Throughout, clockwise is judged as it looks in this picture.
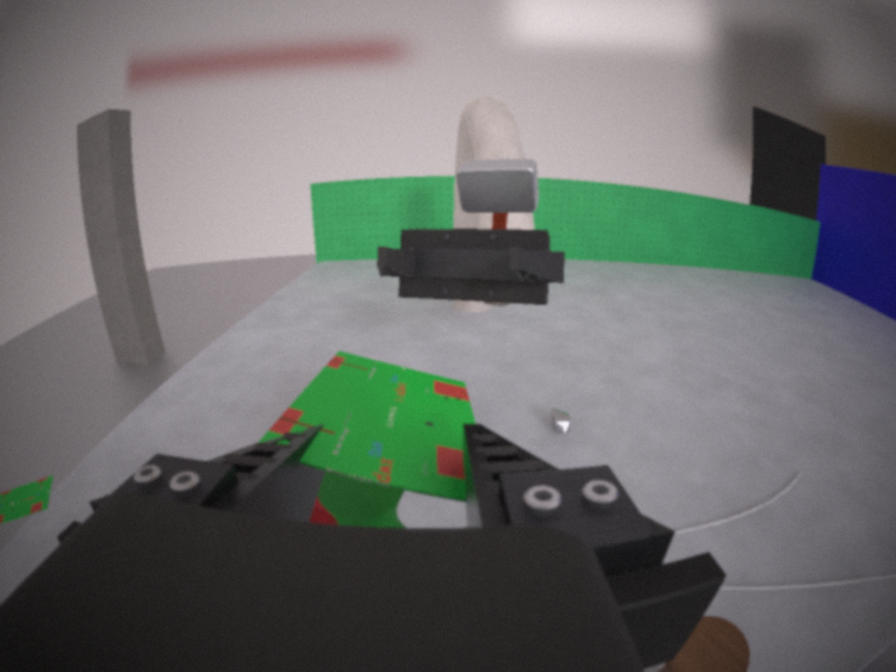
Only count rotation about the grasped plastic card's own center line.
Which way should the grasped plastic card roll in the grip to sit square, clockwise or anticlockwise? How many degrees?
anticlockwise, 16°
